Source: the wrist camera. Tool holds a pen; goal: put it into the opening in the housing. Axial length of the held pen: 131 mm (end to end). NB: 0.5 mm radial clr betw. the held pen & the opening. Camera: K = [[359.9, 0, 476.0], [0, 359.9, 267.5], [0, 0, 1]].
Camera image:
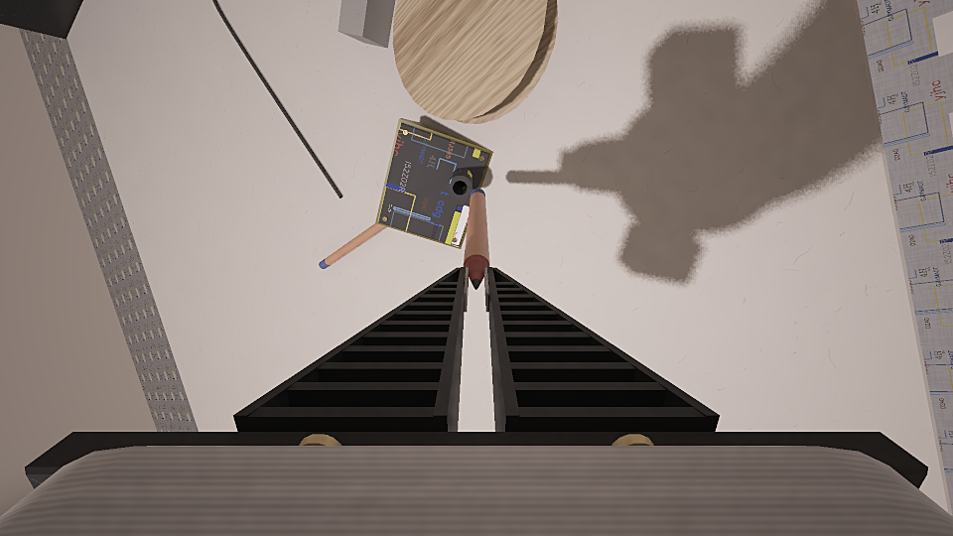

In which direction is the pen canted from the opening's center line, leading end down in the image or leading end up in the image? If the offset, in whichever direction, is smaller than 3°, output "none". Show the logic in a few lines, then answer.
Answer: Leading end at (477, 195)
50 mm back along its center line: (477, 216)
If it were straight, that would be at (478, 216)
The difference has a component of 0.0 px down in the image
At about 1.91 px/mm, that's 0.0 / 1.91 = 0.0 mm
Its back end leans asin(0.0 / 50) = 0° that way
So: none
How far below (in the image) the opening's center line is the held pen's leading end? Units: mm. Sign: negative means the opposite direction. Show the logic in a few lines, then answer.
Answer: Leading end at (477, 195), opening at (459, 188)
Gap along the axis ≈ 28.6 mm
Pushed straight in, it lands at (477, 186)
Its miss has a component of 1.6 px up in the image
Scale that way ≈ 1.42 px/mm
Offset = 1.6 / 1.42 = 1.1 mm
So: -1.1
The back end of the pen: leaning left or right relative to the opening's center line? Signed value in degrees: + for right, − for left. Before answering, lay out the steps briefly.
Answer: Leading end at (477, 195)
50 mm back along its center line: (477, 216)
If it were straight, that would be at (478, 216)
The difference has a component of 1.1 px left
At about 1.97 px/mm, that's 1.1 / 1.97 = 0.6 mm
Its back end leans asin(0.6 / 50) = 1° that way, so its leading end points right
So: -1
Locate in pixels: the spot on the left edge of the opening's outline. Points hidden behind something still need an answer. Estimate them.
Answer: (452, 188)
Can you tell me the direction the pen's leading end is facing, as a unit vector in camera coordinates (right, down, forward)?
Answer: [0.01, -0.40, 0.92]
